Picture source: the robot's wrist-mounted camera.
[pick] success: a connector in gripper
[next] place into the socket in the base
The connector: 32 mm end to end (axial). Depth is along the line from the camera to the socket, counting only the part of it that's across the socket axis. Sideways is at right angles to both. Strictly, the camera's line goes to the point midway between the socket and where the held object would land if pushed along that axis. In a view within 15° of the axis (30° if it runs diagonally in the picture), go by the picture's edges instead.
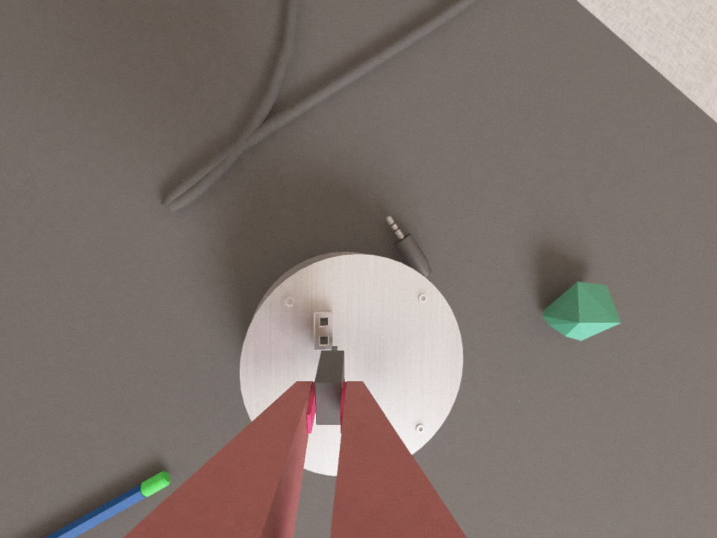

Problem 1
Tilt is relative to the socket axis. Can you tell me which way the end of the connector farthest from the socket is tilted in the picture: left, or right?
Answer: Left
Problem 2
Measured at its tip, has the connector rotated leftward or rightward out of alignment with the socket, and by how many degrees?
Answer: Rightward, 15°
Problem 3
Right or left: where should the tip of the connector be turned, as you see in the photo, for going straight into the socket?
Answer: left
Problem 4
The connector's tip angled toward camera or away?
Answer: toward
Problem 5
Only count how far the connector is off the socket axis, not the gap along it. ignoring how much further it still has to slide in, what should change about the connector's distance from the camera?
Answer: make it closer
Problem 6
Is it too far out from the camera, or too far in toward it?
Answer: Too far out from the camera, 12 mm.
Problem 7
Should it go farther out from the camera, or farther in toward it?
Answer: Farther in toward the camera, 12 mm.
